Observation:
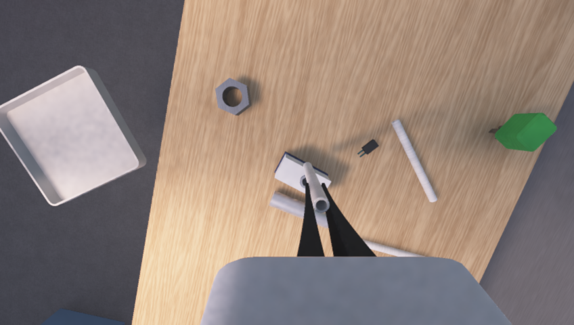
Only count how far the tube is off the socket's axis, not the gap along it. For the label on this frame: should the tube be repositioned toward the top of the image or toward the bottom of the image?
Bottom
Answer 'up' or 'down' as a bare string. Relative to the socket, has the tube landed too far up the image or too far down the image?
up
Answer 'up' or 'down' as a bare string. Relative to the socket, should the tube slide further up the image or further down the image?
down
